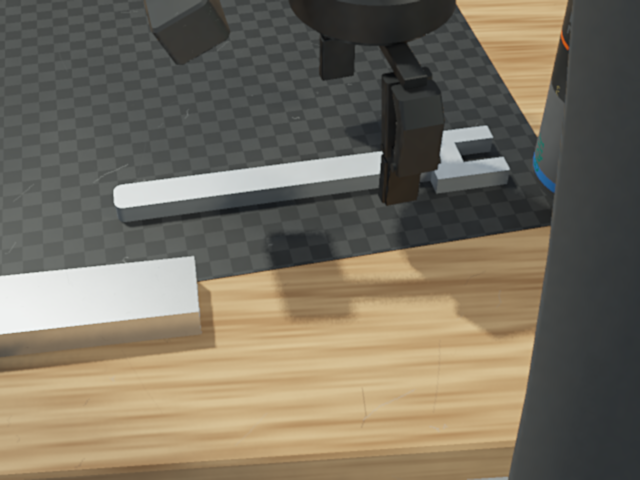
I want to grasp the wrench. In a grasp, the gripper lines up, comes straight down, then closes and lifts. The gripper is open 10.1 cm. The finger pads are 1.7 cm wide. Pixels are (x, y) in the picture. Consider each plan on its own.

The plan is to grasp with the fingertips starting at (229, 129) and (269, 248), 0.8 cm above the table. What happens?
It's held firmly, and lifts cleanly.

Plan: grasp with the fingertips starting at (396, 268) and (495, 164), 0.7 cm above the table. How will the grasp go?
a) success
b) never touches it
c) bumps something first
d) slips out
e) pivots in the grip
c

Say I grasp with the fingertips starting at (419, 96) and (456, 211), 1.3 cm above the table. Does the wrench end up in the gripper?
No
